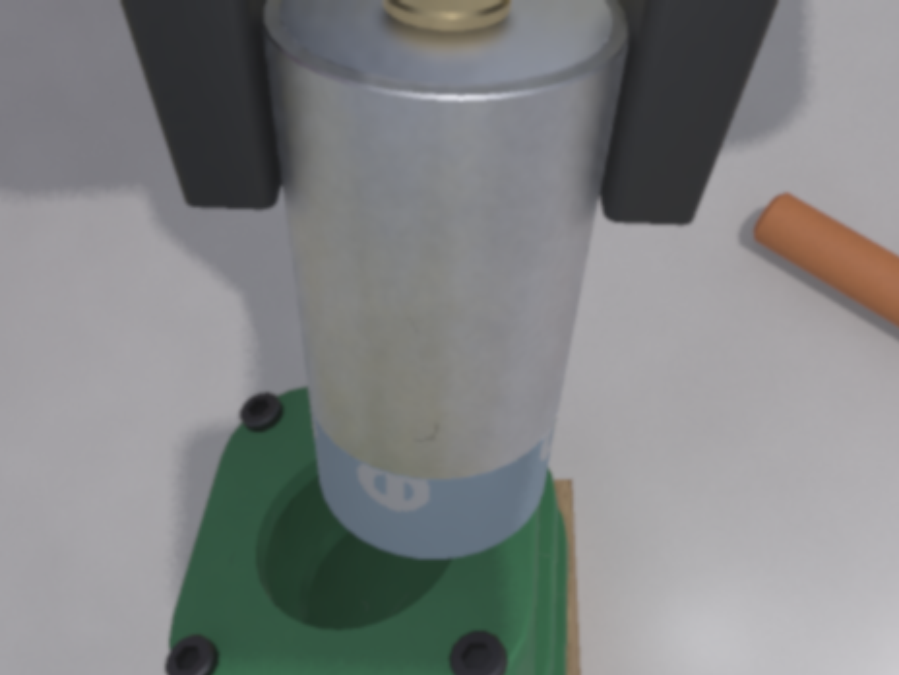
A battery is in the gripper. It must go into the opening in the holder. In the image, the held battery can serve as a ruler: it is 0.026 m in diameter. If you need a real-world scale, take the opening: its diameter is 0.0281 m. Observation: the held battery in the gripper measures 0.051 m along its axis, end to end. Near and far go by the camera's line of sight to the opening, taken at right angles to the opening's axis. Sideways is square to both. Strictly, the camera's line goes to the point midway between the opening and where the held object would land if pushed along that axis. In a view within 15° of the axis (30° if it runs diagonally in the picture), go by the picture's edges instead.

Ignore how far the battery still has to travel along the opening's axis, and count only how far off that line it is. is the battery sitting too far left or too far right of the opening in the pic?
too far right
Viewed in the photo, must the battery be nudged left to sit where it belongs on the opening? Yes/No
Yes
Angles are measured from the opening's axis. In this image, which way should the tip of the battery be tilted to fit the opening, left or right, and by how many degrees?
Right, 17 degrees
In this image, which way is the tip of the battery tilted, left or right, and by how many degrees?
Left, 17 degrees
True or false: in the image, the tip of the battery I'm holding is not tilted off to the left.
False
